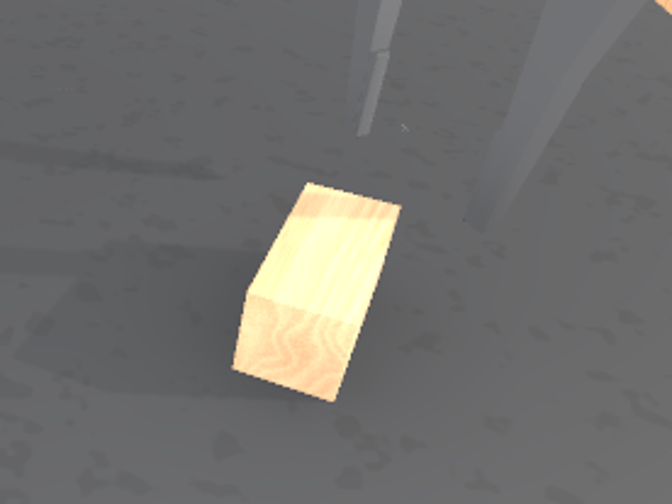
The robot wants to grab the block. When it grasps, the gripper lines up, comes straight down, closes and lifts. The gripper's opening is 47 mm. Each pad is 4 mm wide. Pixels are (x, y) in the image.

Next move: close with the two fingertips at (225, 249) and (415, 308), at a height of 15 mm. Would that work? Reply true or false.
true
